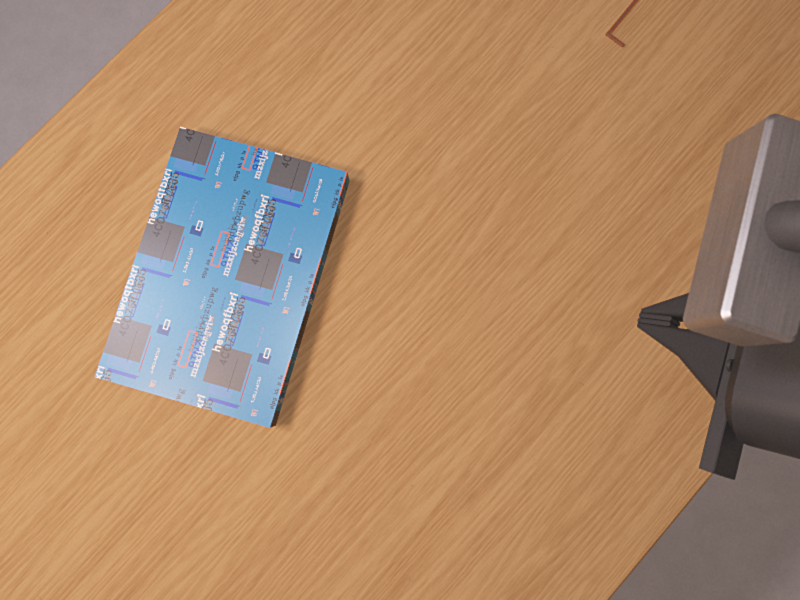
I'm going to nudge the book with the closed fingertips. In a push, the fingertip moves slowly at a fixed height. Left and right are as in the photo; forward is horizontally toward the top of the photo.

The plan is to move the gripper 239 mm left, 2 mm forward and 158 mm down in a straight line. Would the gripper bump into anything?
Yes.
